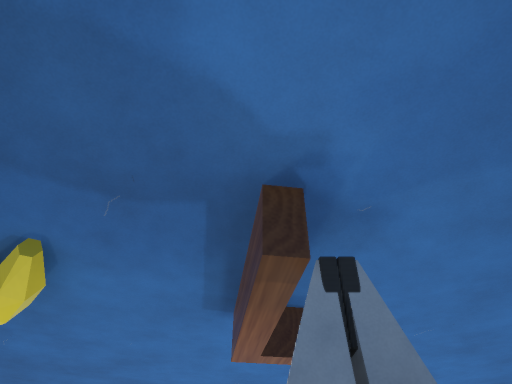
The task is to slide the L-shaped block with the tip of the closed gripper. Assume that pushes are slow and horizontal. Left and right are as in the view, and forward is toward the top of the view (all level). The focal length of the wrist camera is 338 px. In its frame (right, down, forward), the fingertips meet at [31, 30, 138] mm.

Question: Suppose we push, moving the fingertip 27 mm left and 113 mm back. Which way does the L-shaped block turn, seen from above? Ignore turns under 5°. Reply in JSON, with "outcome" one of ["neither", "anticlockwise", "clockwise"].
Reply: {"outcome": "neither"}

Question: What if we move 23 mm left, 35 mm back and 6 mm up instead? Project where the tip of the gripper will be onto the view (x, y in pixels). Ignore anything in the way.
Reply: [274, 313]

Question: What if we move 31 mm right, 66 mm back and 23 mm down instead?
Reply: [361, 284]

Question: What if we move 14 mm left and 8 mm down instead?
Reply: [297, 249]
